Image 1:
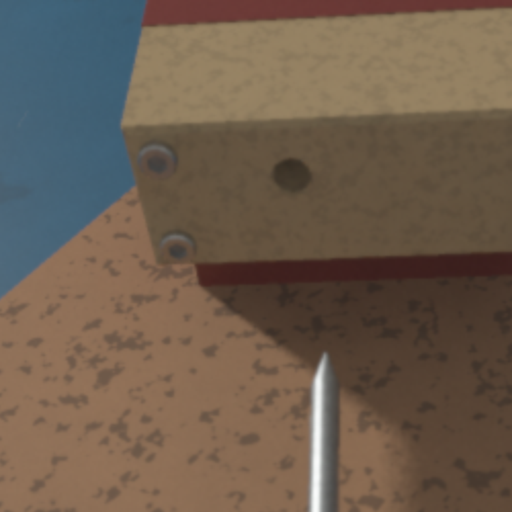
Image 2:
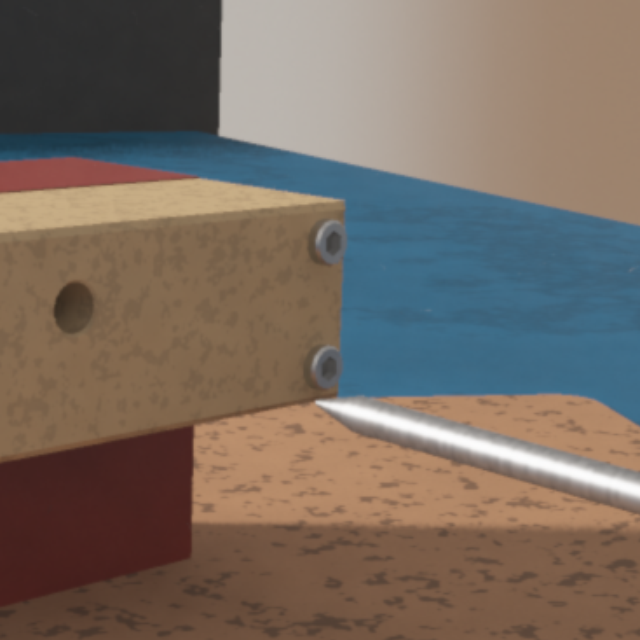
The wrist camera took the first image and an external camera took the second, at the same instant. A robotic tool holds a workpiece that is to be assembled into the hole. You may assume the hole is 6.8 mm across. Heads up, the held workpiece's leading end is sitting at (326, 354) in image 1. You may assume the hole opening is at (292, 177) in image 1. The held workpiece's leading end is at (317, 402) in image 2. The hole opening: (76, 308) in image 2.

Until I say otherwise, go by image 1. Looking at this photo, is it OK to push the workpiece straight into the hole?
Not yet. Swing the workpiece's rear end 2° to the near side, pivoting on its tip. Move the workpiece 7.5 mm left and 6.0 mm to the near side. Then guide it straight in.
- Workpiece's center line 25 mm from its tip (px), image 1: (324, 478)
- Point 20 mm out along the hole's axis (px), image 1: (286, 252)
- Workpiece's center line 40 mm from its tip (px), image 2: (583, 477)
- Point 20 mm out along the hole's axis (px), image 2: (183, 331)
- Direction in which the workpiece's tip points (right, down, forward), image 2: [-0.77, -0.21, 0.60]
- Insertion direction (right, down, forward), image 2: [-0.77, -0.17, 0.62]
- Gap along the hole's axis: 36.8 mm
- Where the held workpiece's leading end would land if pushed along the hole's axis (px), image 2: (113, 355)
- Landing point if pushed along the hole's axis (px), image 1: (332, 209)
